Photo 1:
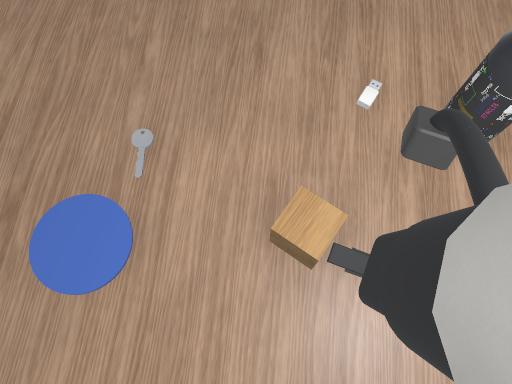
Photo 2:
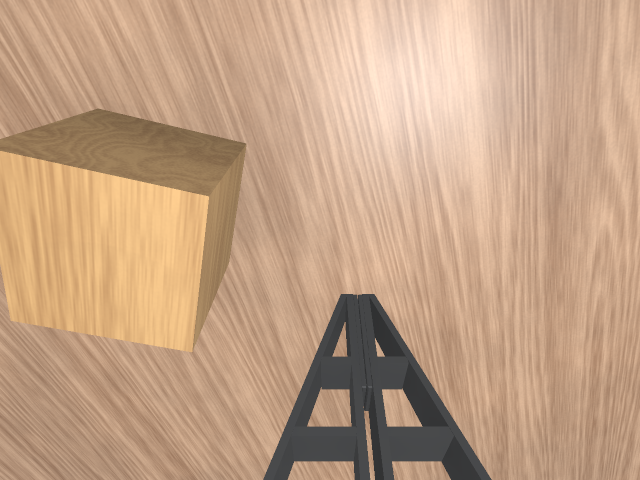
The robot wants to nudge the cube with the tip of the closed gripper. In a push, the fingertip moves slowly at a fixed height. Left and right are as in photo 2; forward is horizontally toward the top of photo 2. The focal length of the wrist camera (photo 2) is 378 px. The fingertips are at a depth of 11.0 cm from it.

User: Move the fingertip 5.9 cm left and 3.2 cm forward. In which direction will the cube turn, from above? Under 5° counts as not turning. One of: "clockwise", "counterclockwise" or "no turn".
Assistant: counterclockwise

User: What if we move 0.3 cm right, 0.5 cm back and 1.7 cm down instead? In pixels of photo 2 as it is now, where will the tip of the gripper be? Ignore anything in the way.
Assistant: (359, 287)

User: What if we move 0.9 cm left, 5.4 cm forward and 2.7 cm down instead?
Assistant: (324, 97)

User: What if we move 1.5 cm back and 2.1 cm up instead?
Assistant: (360, 404)
